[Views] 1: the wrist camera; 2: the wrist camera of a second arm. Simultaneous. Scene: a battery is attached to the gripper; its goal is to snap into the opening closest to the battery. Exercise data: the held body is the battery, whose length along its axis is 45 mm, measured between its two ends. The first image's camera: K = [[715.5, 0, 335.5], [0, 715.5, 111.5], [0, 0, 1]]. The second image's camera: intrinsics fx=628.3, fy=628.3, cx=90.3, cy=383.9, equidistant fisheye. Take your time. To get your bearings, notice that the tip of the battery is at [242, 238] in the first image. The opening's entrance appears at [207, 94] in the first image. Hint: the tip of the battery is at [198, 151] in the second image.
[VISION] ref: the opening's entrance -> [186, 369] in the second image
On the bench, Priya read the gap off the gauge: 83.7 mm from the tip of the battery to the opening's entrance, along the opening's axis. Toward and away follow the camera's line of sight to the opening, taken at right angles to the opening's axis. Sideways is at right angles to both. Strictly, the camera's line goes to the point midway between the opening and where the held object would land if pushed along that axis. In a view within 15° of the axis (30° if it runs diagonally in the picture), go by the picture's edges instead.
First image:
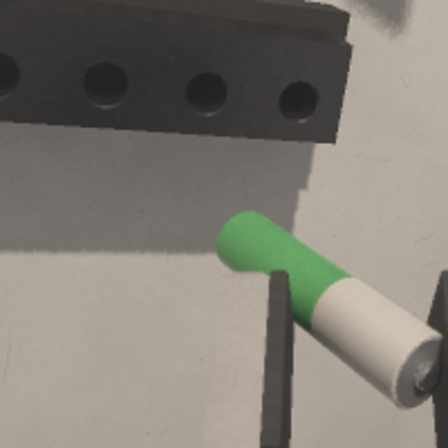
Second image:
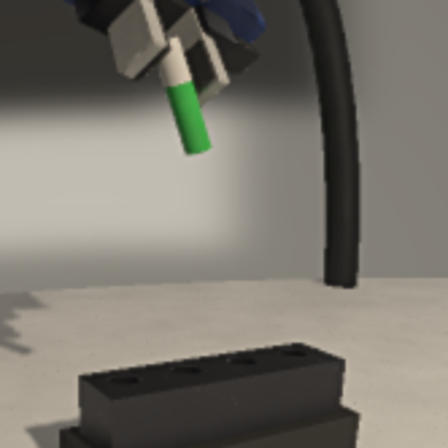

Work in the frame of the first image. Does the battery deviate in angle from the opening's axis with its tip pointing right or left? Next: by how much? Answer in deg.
18 degrees left
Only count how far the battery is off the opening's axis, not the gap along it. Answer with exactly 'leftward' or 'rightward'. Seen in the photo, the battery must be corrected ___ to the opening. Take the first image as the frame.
rightward
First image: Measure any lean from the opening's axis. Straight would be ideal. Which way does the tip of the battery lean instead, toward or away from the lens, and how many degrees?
Toward the lens, 9°
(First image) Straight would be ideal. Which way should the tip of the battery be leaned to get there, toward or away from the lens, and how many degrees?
Away from the lens, 9°
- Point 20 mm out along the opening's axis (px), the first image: [219, 115]
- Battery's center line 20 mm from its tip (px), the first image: [311, 290]
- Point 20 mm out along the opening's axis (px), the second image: [187, 319]
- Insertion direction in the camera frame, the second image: [0.02, 0.95, 0.32]
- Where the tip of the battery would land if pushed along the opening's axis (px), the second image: [196, 364]
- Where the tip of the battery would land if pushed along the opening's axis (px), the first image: [181, 103]
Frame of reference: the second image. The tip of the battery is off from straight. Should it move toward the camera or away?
toward
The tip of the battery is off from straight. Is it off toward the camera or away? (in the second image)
away
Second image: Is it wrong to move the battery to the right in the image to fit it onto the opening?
Yes
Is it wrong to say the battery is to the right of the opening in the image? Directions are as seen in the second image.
No
